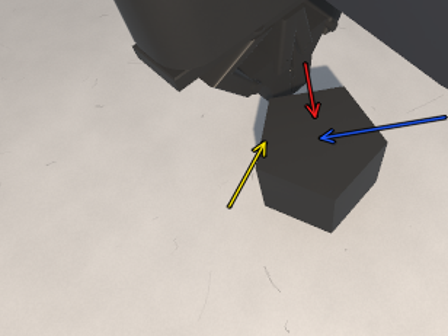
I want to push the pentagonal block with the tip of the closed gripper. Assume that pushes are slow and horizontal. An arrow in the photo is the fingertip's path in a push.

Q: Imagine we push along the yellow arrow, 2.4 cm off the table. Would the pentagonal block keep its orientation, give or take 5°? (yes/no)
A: no
